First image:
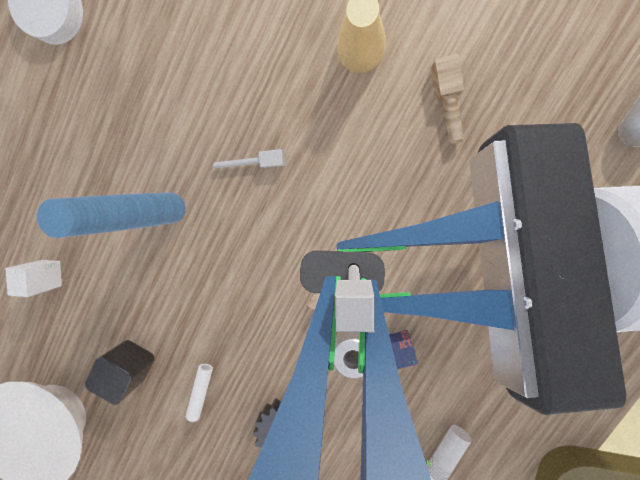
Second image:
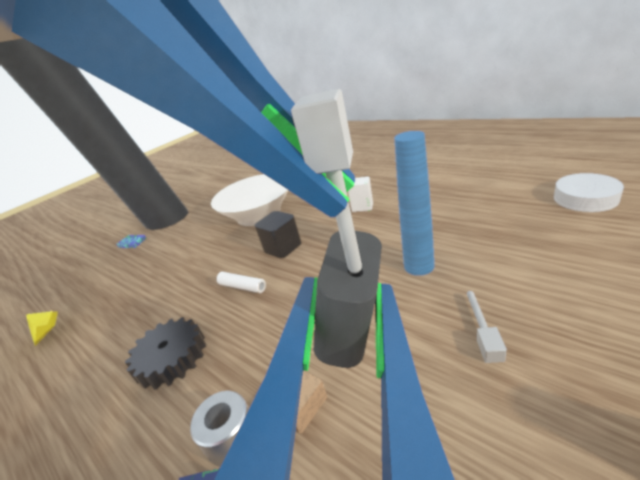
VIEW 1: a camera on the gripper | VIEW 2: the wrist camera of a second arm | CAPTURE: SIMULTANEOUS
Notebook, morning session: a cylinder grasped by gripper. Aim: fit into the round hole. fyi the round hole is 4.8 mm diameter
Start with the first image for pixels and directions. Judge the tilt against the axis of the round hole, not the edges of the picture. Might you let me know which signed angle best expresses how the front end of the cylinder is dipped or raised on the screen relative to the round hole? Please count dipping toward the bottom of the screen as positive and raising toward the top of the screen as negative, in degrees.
-16°
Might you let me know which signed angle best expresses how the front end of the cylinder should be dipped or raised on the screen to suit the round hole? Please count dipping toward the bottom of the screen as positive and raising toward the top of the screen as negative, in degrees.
+16°
